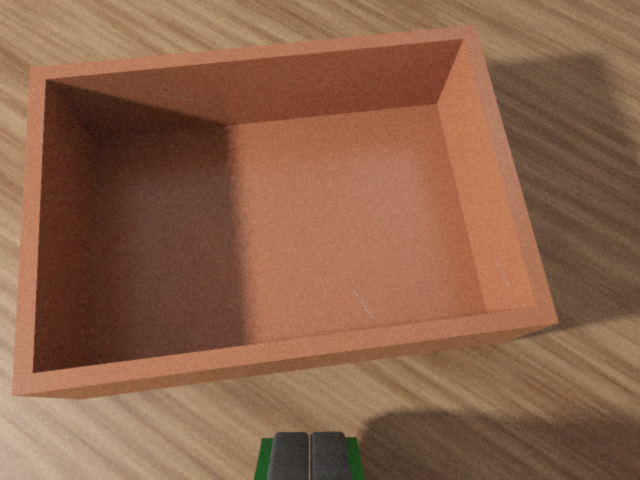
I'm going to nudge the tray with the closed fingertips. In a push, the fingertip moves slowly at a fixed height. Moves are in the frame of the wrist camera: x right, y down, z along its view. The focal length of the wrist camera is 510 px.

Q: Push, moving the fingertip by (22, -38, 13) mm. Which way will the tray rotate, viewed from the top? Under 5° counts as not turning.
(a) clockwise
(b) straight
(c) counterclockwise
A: c

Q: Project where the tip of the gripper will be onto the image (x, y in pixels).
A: (396, 305)

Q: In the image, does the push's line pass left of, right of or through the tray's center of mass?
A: Right of it
